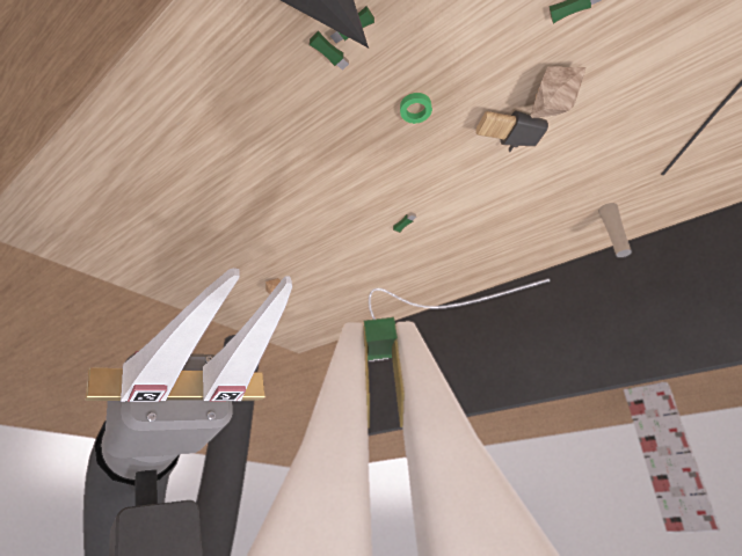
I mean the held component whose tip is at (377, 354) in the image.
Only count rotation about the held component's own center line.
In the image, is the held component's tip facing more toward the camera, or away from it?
away
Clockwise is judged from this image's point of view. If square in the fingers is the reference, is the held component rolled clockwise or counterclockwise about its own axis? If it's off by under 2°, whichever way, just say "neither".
counterclockwise
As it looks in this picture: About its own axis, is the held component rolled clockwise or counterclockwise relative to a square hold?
counterclockwise
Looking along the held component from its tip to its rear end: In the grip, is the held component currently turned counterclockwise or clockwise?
clockwise
